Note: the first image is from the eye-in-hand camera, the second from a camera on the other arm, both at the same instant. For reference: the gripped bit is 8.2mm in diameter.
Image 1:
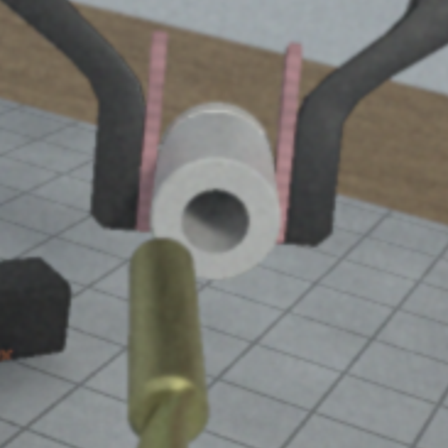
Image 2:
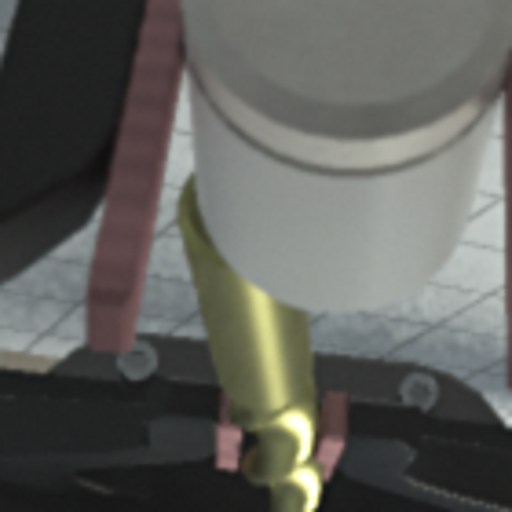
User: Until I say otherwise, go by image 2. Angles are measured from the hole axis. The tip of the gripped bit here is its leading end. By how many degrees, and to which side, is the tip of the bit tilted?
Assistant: 3° to the left
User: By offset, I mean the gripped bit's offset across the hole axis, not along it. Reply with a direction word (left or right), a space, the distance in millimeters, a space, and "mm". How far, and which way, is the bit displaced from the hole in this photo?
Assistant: left 6 mm
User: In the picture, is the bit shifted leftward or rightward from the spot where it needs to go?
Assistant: It's shifted leftward.
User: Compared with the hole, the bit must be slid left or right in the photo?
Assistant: Right
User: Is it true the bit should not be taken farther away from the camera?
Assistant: Yes
